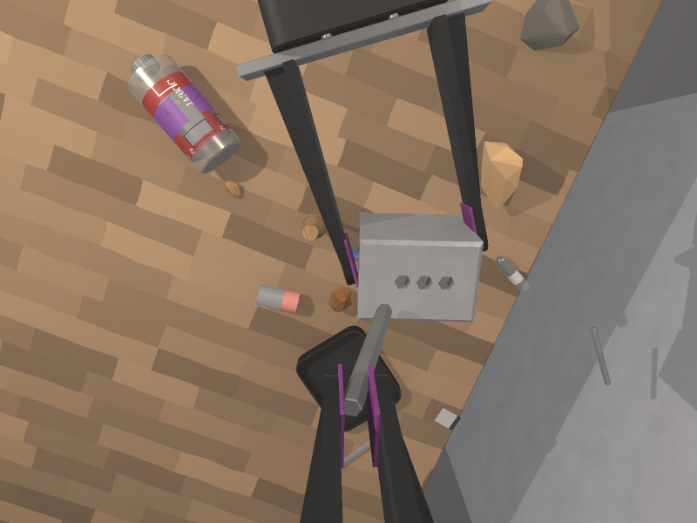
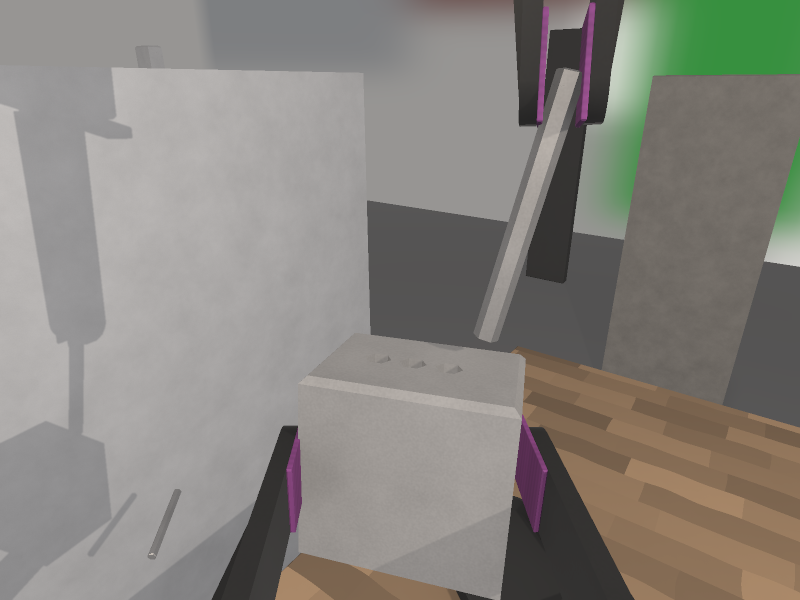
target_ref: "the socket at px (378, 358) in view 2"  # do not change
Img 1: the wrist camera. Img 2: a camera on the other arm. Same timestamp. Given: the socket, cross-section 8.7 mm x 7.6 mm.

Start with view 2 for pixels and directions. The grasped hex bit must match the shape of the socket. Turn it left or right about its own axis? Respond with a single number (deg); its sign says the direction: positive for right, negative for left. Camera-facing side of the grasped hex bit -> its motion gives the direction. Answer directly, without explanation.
0
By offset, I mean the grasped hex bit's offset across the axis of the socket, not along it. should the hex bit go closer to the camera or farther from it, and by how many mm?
closer to the camera, 7.3 mm
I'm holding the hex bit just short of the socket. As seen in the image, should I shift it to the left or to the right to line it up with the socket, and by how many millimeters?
To the left, 33.9 mm
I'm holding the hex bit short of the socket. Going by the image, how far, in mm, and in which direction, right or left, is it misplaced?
33.9 mm, right
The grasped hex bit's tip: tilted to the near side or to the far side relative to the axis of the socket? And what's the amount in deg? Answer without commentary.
Far side, 3 deg
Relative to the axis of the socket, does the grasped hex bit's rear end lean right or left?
Right
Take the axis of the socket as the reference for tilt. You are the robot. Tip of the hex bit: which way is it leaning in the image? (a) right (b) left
b
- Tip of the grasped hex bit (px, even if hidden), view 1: [384, 310]
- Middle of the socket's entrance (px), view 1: [446, 283]
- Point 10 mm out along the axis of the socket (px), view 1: [450, 290]
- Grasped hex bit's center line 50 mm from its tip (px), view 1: [367, 360]
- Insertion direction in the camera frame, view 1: [0.02, -0.34, 0.94]
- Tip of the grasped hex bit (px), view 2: [485, 338]
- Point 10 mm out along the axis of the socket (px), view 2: [379, 328]
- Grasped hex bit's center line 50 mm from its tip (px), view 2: [534, 186]
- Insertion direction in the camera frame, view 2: [-0.05, 0.96, 0.26]
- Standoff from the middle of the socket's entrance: 6.8 mm
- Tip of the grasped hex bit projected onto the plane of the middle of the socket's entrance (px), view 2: [483, 357]
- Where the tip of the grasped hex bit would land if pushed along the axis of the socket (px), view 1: [383, 304]
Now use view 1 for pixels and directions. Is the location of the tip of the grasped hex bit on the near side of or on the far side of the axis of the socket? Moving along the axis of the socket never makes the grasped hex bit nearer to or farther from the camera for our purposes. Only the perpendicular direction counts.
Far side
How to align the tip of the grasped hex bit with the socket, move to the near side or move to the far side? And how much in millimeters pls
Near side, 1.7 mm
